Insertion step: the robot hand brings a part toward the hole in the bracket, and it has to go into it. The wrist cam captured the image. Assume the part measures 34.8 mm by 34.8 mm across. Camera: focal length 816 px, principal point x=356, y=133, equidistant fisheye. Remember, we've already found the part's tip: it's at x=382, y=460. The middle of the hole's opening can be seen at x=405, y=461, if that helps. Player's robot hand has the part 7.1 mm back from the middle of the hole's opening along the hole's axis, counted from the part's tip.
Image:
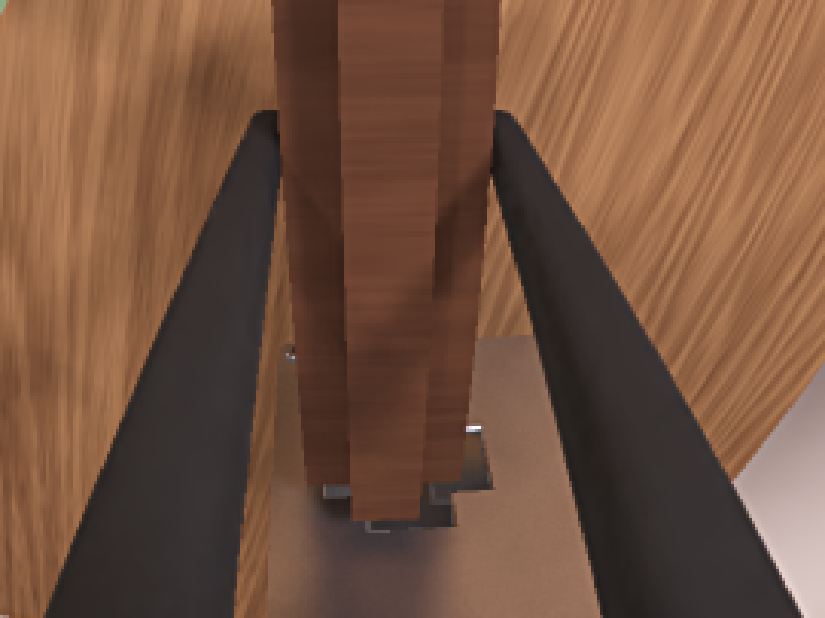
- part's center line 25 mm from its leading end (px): x=383, y=386
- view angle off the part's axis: 40°
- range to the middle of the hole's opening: 20.4 cm
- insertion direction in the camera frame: [-0.01, 0.88, 0.48]
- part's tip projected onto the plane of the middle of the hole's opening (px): x=381, y=478
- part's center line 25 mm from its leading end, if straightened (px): x=385, y=388

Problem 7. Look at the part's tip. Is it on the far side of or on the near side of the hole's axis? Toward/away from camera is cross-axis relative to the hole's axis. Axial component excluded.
near side

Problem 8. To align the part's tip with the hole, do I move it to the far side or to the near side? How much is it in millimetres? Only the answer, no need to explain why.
5.6 mm to the far side

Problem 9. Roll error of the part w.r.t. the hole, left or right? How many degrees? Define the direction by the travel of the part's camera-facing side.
1° left

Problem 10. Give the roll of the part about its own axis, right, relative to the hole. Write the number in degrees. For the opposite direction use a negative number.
-1

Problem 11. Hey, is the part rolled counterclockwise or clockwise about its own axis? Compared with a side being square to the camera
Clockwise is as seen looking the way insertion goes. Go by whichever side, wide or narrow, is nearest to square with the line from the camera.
counterclockwise

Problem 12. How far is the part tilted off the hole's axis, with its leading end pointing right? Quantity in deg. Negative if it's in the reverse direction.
1

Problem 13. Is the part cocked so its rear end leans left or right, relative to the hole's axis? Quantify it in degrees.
1° left
